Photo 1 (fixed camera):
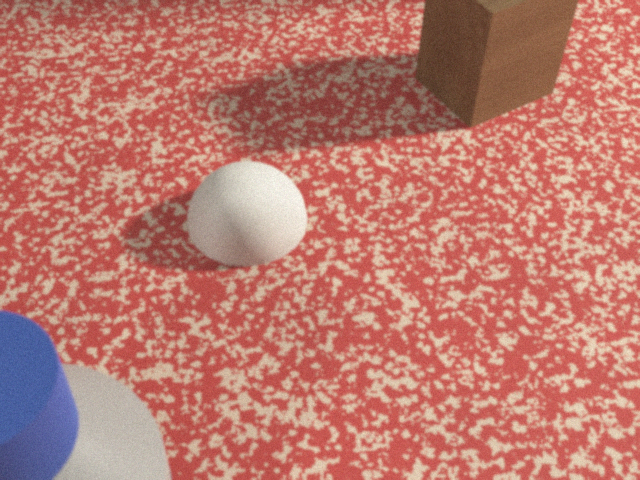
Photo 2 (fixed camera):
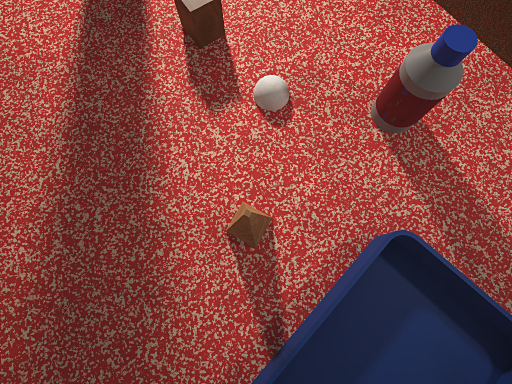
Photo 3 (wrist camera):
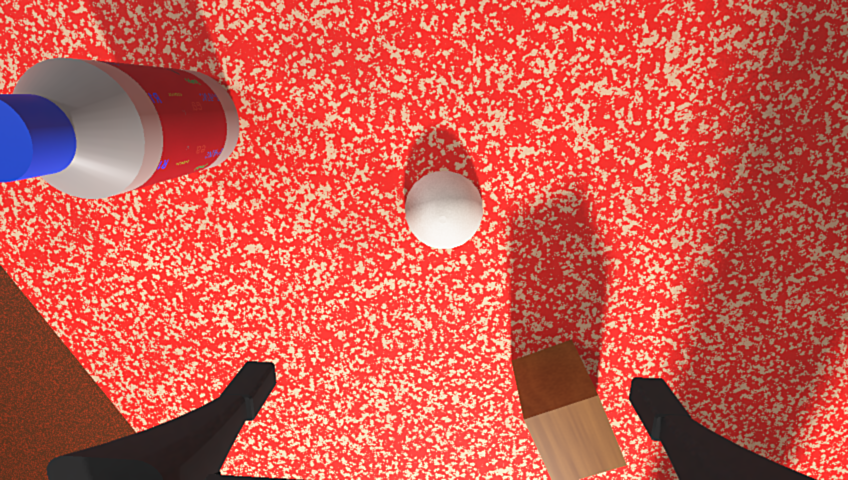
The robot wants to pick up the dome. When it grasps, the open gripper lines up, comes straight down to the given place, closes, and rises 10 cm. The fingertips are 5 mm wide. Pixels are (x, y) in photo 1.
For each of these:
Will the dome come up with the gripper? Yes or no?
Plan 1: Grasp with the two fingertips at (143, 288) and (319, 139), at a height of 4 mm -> Yes
